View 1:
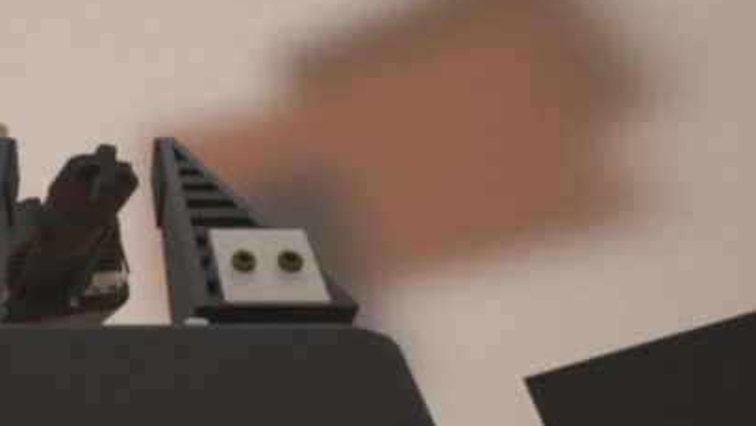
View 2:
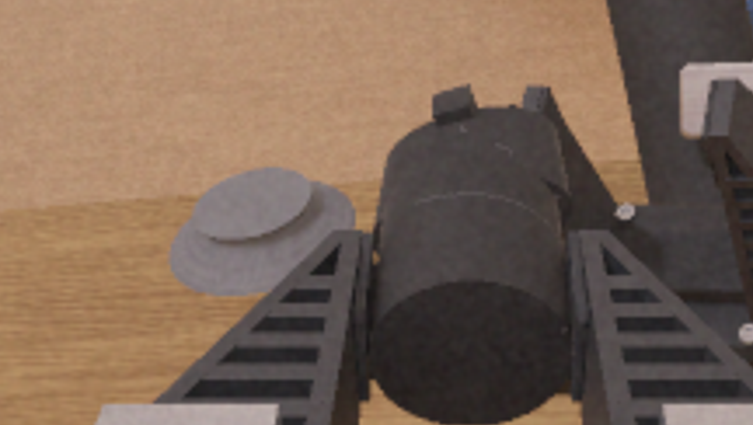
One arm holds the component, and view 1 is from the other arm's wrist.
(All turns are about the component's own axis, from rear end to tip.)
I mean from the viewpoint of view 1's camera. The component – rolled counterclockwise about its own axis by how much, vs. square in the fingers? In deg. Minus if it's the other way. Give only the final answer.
-17

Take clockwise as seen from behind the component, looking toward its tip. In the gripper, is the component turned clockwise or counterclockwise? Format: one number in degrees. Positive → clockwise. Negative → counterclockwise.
-17

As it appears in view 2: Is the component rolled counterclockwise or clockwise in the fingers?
Counterclockwise

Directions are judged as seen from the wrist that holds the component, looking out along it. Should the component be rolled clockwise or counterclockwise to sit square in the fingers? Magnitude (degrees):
Clockwise, 17 deg
